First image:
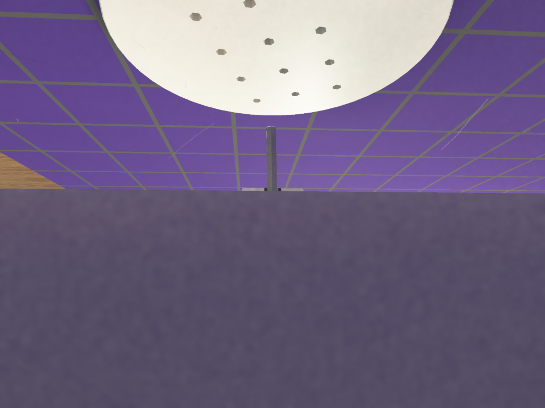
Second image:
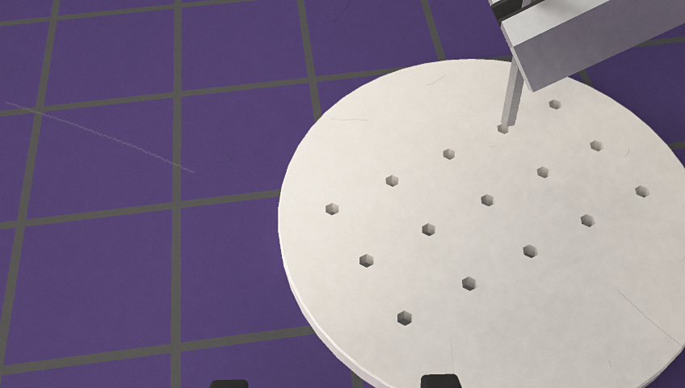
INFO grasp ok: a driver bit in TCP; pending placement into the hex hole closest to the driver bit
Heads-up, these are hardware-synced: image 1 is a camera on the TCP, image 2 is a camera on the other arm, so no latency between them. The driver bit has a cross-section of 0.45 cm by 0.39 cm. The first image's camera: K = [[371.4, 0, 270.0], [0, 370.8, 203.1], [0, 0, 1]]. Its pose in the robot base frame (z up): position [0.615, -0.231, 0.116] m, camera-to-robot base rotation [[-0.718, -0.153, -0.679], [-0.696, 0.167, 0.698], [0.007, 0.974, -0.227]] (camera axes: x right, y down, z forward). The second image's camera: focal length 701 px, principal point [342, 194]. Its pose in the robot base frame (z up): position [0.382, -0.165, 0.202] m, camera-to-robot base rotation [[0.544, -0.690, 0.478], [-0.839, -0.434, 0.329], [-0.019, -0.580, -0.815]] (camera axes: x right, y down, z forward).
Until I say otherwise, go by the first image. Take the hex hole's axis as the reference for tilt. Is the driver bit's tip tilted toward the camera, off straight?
Yes.
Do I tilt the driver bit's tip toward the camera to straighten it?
No.
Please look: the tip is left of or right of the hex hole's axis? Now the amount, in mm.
right, 0.6 mm
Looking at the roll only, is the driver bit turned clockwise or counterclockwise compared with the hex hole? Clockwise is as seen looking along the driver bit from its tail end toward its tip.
clockwise
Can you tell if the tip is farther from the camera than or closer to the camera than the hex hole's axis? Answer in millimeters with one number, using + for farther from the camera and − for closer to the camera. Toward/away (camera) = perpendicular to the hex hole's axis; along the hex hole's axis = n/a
0.4
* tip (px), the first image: [270, 127]
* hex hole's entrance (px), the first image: [268, 41]
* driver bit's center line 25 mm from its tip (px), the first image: [272, 187]
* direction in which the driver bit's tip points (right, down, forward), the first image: [-0.02, -0.98, 0.17]
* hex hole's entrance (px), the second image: [487, 200]
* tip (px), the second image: [508, 121]
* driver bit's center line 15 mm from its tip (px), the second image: [515, 85]
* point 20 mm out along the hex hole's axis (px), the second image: [497, 162]
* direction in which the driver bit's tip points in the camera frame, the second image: [0.07, 0.56, 0.83]
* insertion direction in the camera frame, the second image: [0.02, 0.58, 0.81]
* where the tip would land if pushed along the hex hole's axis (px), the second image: [487, 201]
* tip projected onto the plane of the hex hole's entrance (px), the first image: [270, 42]
